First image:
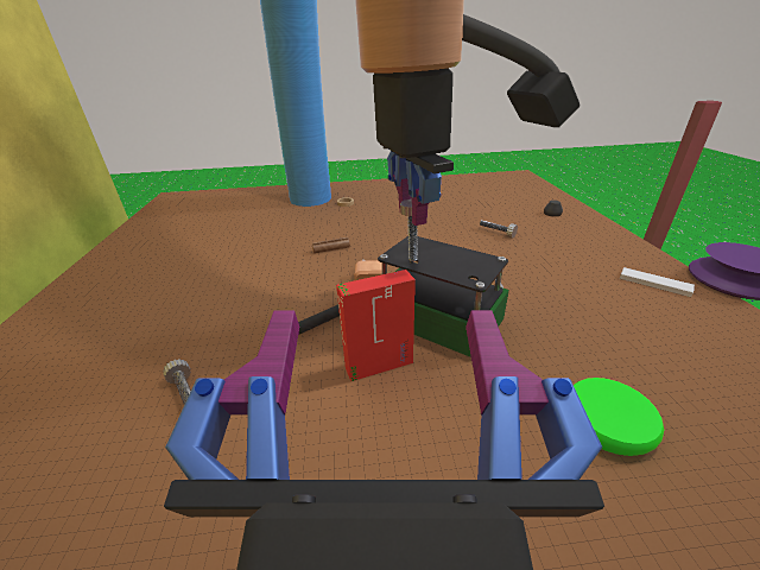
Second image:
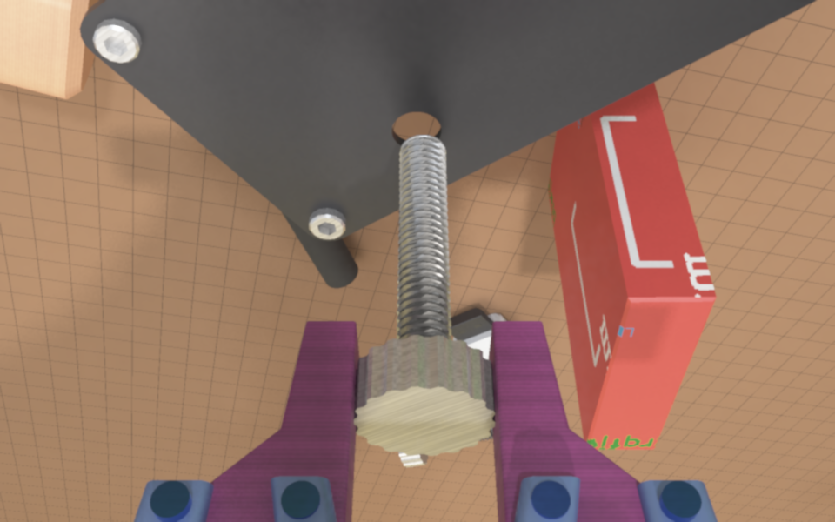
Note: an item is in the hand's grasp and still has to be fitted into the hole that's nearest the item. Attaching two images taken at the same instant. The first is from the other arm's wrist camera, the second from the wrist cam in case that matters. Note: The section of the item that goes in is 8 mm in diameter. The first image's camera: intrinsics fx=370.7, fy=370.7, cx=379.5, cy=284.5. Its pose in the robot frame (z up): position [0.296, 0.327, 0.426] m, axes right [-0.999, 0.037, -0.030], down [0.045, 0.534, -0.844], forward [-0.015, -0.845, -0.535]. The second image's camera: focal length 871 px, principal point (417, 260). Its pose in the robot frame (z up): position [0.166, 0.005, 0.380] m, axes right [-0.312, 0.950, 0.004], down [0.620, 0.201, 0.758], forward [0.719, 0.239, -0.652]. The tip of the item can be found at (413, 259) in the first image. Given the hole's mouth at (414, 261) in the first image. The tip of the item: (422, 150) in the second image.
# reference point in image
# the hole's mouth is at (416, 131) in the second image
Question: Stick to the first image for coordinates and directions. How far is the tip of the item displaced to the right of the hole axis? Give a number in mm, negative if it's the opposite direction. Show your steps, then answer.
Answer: Tip at (413, 259), hole at (414, 261)
Gap along the axis ≈ 3.2 mm
Pushed straight in, it lands at (413, 262)
Its miss has a component of 1.0 px to the left
Scale that way ≈ 1.12 px/mm
Offset = 1.0 / 1.12 = 0.9 mm
Final answer: -0.9
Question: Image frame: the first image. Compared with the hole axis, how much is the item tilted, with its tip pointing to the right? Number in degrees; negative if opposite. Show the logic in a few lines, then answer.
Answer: Tip at (413, 259)
30 mm back along its center line: (412, 227)
If it were straight, that would be at (413, 227)
The difference has a component of 1.1 px to the left
At about 1.19 px/mm, that's 1.1 / 1.19 = 0.9 mm
Its tail end leans asin(0.9 / 30) = 2° that way, so its tip points to the right
Final answer: 2
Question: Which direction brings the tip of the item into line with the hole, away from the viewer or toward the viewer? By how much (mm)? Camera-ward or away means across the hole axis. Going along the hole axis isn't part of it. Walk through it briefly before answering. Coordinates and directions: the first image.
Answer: The first image: tip at (413, 259), hole at (414, 261)
The second image: tip at (422, 150), hole at (416, 131)
Let g be the gap along the axis, d the offset away from the first image's camera, and s the offset to the right in the first image
s ≈ -0.9 mm
In the first image it looks 2.0 mm out along the axis: 0.88 g + 0.48 d = 2.0
In the second image it looks 1.1 mm across the axis (right is positive): -0.9 d + 0.43 s = 1.1
Solving: g = 3.2 mm, d = -1.7 mm
Final answer: Away, 1.7 mm
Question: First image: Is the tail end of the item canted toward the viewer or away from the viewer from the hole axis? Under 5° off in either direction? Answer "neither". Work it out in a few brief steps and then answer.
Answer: If it were straight, the item would be seen about 62° from end-on
It's seen about 61° from end-on
Its tail end leans 62 - 61 = 1° toward the viewer, so its tip points away from the viewer
Final answer: neither
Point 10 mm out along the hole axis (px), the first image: (414, 251)
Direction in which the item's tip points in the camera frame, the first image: [0.06, 0.84, 0.54]
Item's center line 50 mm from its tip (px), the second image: (424, 410)
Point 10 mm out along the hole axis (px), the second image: (416, 171)
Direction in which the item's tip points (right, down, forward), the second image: [0.00, -0.78, 0.63]
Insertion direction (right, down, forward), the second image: [0.00, -0.76, 0.65]
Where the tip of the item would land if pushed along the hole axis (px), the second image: (422, 137)
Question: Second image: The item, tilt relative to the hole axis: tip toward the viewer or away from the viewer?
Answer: Toward
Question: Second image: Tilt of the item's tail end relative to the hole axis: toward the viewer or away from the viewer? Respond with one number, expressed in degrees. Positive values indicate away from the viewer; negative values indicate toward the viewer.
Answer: 2
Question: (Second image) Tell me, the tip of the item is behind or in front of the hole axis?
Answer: Behind
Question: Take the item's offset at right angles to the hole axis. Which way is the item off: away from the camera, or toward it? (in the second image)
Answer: away
